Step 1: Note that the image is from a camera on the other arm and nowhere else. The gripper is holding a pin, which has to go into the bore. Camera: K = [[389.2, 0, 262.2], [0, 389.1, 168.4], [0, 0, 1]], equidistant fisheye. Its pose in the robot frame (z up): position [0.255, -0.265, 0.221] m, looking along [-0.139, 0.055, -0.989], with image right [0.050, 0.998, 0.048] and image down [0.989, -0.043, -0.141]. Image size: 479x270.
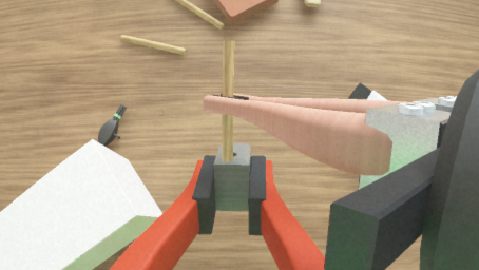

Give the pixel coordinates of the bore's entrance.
(230, 154)

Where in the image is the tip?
(227, 160)

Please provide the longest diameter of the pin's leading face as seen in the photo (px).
11

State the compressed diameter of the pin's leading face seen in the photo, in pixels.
3

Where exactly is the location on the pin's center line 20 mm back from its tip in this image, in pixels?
(227, 107)

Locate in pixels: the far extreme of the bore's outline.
(230, 152)

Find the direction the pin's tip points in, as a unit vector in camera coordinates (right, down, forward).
[-0.03, 0.95, 0.30]

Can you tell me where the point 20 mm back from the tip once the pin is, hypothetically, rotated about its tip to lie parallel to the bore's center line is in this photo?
(226, 108)

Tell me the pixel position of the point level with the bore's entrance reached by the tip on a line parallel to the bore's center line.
(227, 168)

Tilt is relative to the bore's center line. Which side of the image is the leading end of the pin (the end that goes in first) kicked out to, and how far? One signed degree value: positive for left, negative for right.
2°

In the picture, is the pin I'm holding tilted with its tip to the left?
Yes

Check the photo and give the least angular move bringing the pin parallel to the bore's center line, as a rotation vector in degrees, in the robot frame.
[1, 6, 1]

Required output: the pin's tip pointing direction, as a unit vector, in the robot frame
[0.90, -0.05, -0.44]

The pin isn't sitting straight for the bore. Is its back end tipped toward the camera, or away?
Away

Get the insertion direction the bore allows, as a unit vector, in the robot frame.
[0.85, -0.03, -0.53]

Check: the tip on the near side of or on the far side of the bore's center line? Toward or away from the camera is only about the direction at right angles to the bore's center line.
Near side

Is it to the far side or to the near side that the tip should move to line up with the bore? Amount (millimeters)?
14 mm to the far side
